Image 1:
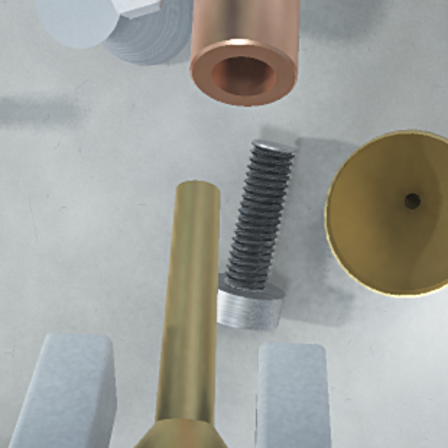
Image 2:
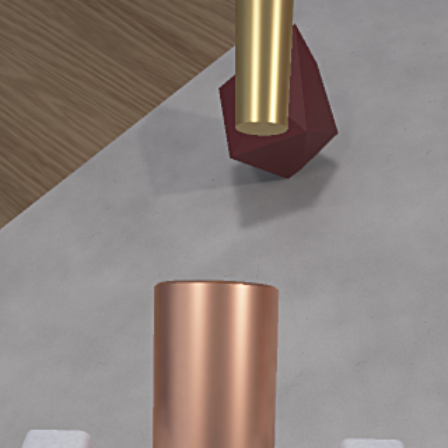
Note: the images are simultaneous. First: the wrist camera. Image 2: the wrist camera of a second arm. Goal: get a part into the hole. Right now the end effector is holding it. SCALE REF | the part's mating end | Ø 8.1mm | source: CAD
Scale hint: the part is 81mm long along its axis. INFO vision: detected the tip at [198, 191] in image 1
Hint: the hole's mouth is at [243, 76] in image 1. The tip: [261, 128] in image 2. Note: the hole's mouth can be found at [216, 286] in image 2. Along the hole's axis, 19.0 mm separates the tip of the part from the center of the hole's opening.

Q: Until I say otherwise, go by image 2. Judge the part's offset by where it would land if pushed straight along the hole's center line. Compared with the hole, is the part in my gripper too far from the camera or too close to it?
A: It's too close to the camera.
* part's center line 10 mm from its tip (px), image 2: [263, 42]
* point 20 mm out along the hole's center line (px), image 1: [238, 198]
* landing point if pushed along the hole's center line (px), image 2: [257, 285]
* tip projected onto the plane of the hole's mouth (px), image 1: [204, 76]
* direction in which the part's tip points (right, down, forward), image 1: [0.03, -0.97, 0.25]
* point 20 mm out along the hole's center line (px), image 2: [220, 124]
